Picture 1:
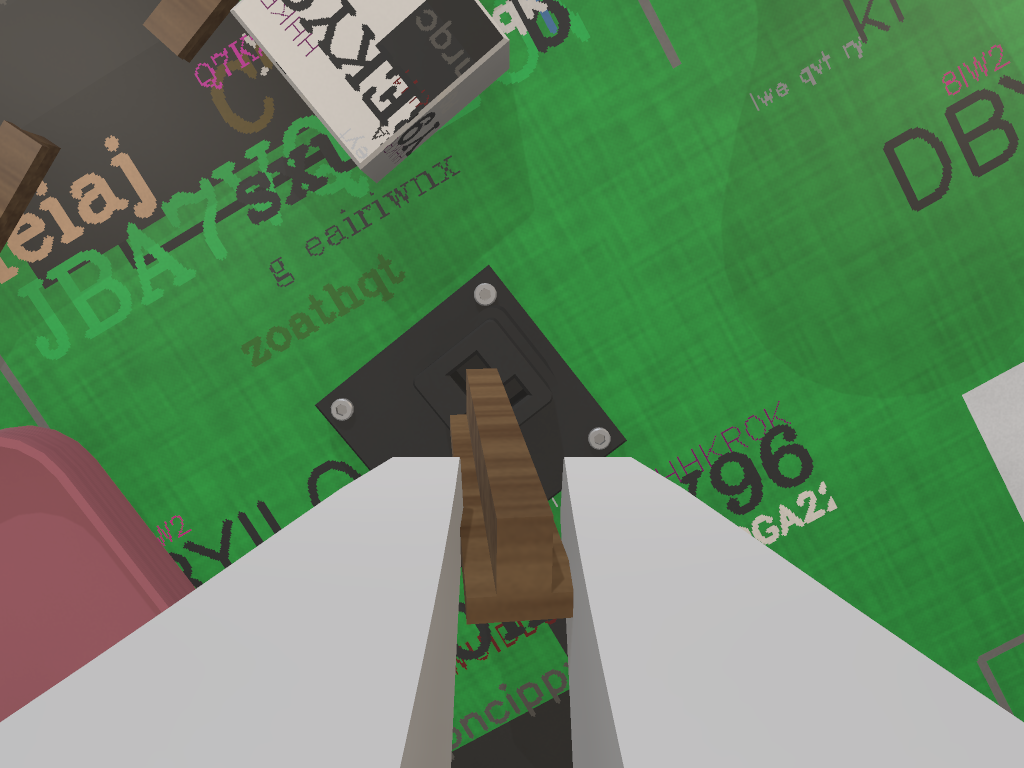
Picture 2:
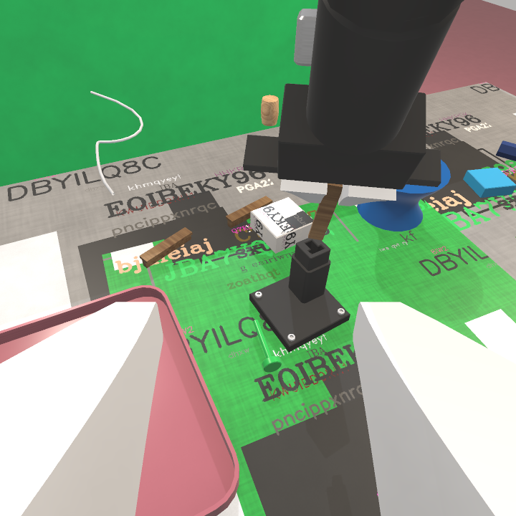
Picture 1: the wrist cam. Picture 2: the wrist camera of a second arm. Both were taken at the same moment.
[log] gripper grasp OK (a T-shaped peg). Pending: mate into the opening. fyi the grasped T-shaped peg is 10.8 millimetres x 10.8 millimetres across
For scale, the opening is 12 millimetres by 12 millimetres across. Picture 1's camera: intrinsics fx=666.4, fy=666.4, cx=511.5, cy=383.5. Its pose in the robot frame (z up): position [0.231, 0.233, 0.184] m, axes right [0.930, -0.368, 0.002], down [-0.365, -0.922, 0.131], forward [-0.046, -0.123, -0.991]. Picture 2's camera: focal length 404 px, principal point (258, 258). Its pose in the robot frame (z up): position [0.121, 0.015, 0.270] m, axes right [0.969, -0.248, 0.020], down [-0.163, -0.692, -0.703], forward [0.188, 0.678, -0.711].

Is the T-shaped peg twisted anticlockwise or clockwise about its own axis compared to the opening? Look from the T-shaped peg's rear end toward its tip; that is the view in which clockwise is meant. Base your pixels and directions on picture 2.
clockwise

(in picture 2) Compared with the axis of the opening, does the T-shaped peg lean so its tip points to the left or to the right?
left

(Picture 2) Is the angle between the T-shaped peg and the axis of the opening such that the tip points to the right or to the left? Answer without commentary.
left

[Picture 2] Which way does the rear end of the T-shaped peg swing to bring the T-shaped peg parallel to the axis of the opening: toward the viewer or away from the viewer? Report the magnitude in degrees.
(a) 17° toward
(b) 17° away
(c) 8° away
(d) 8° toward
c

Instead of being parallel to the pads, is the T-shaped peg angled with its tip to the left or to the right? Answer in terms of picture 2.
left
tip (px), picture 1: (481, 399)
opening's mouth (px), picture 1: (482, 390)
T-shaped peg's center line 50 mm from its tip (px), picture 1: (519, 549)
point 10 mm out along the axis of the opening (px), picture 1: (480, 398)
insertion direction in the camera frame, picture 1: [0.00, -0.13, 0.99]
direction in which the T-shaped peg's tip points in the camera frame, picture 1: [-0.12, -0.27, 0.96]
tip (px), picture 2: (315, 233)
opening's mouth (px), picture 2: (313, 246)
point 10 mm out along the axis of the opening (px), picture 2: (314, 236)
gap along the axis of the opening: 13 mm
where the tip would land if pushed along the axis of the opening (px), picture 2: (313, 246)
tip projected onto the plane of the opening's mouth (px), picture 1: (484, 389)
